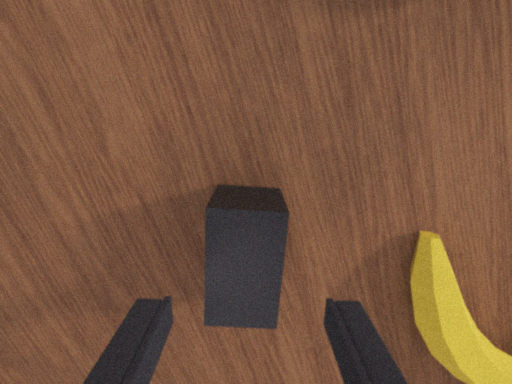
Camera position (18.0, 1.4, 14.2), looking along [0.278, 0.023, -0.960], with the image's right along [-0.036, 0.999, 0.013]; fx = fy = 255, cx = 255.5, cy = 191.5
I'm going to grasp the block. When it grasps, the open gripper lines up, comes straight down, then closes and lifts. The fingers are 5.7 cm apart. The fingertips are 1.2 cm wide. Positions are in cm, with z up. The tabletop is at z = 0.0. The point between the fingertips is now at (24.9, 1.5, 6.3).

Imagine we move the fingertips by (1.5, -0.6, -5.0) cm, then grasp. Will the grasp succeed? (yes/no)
yes

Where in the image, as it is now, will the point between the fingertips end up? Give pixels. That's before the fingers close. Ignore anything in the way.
(239, 268)

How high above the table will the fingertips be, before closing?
1.3 cm
